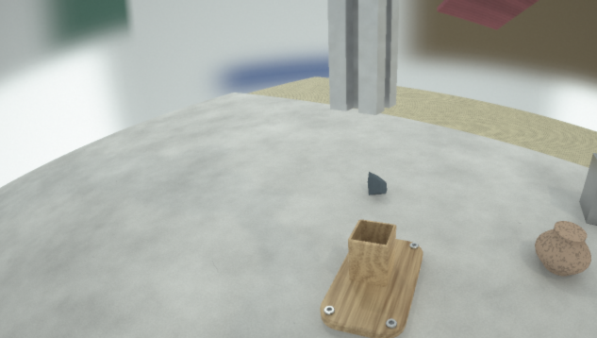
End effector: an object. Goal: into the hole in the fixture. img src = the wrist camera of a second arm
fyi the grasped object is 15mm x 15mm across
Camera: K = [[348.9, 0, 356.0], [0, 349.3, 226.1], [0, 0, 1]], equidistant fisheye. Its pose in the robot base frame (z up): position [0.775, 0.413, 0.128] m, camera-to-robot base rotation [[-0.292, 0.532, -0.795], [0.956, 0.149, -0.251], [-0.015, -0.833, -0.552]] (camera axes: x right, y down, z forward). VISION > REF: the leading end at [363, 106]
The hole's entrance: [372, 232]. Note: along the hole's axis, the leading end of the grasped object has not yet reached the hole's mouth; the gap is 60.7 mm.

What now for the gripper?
Roll the object 10 deg counterclockwise, as seen from its top. Shift the object 3 mm right and 21 mm away from the camera. Then guide it straight in.

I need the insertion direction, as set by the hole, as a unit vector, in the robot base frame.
[0.00, 0.00, -1.00]

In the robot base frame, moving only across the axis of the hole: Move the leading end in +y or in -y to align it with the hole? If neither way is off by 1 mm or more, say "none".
-y

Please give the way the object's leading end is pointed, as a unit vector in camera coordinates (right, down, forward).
[0.00, 0.83, 0.56]

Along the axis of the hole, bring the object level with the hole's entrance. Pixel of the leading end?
[364, 263]
